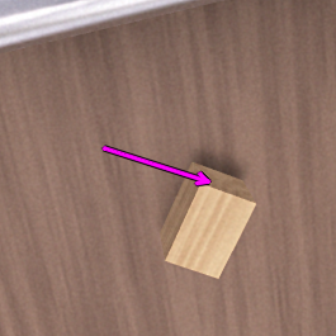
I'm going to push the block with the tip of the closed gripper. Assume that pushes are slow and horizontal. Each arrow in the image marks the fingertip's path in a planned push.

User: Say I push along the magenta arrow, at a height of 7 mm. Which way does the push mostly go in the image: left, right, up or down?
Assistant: right

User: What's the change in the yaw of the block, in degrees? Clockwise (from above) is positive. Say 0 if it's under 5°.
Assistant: 42
